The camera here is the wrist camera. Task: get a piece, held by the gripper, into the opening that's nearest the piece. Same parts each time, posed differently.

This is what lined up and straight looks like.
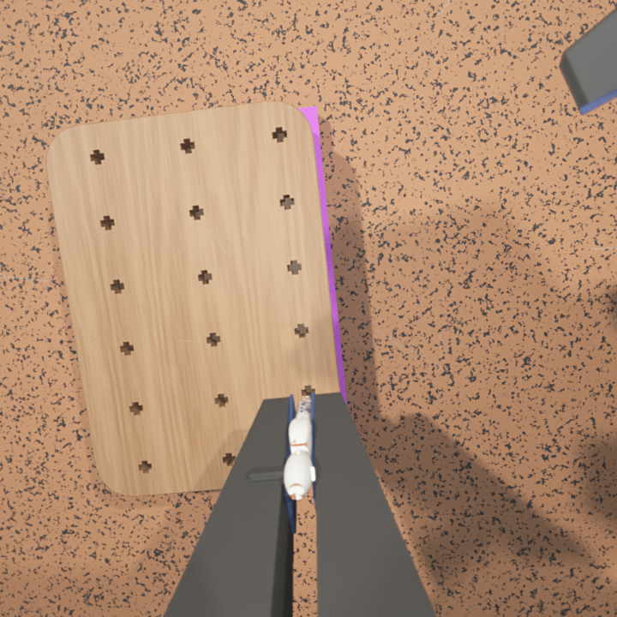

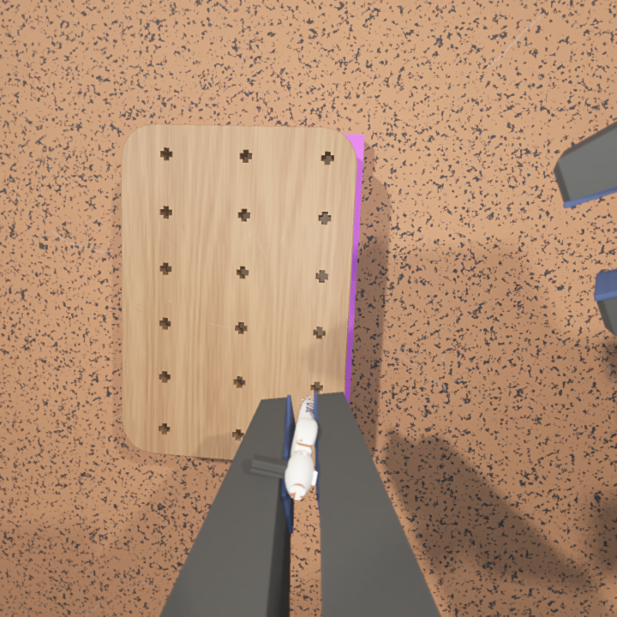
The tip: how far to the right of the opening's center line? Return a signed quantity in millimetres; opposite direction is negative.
-1.5

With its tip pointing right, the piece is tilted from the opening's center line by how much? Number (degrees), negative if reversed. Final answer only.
-3

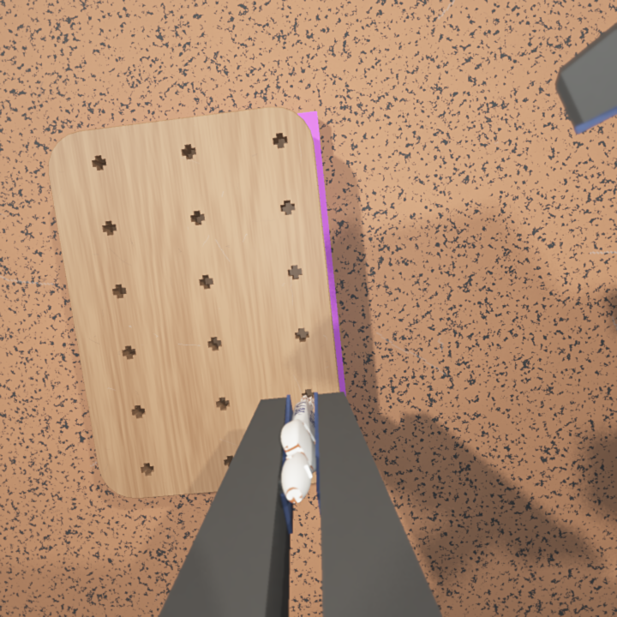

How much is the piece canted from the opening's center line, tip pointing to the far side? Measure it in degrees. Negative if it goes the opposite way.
-1

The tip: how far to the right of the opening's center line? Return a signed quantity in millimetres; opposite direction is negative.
-0.4

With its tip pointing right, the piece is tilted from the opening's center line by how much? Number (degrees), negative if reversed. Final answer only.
0

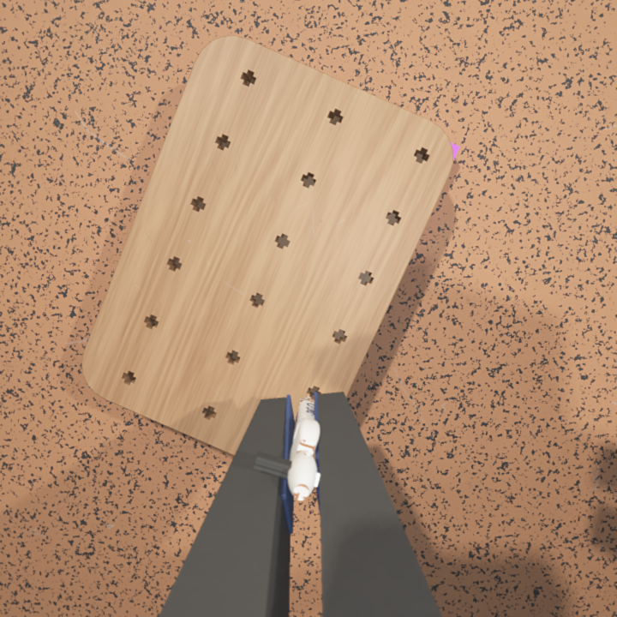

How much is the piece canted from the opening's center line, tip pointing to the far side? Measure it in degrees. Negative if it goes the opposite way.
0

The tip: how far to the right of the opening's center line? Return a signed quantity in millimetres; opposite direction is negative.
-2.2

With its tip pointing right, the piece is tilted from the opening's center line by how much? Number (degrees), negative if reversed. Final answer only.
-1

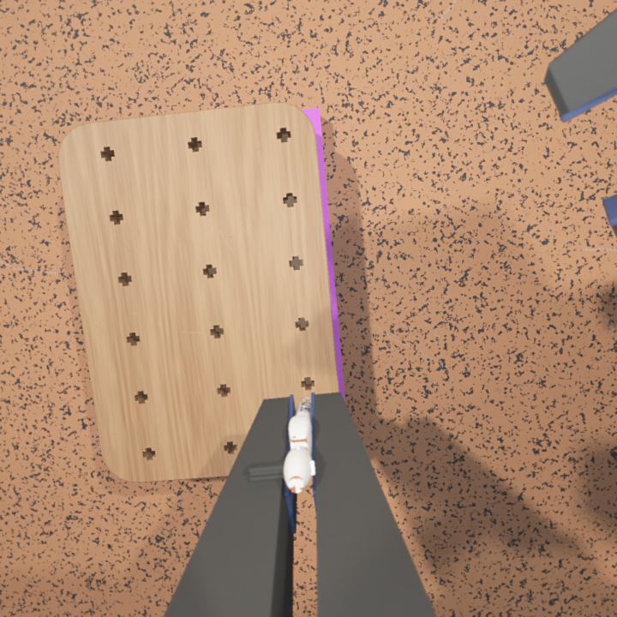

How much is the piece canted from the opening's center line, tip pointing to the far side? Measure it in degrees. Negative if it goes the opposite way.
2

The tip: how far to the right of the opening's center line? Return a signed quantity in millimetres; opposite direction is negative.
0.5

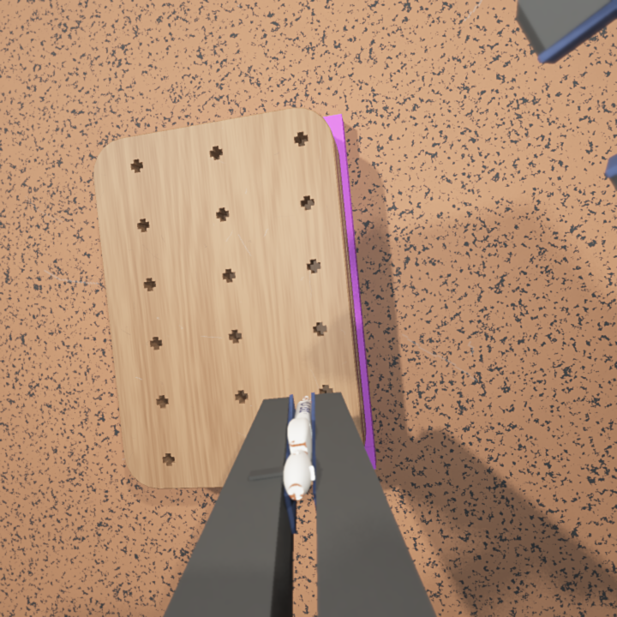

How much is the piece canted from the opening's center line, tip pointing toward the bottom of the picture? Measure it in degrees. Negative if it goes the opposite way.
-4

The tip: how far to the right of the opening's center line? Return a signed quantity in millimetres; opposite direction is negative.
-4.5

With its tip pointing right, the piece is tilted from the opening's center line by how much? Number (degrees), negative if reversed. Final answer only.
-8

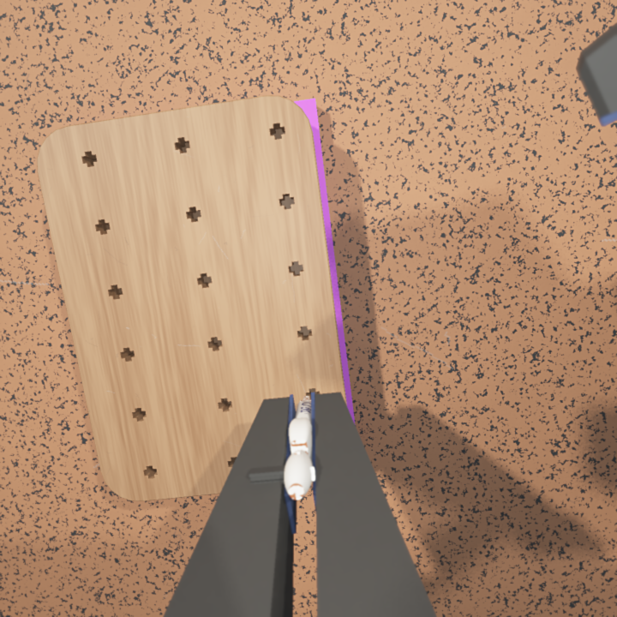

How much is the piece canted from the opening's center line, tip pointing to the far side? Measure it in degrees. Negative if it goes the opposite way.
2

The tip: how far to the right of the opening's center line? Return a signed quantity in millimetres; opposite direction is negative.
-1.6

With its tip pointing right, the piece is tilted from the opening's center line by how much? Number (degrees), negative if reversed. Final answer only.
0

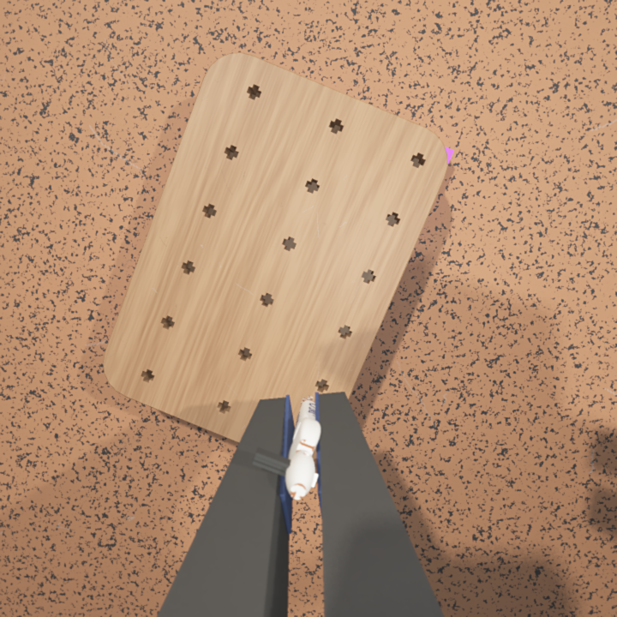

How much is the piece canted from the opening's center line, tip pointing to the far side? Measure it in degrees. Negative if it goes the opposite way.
0

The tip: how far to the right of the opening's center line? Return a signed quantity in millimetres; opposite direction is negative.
-4.1

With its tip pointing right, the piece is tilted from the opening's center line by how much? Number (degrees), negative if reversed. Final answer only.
0
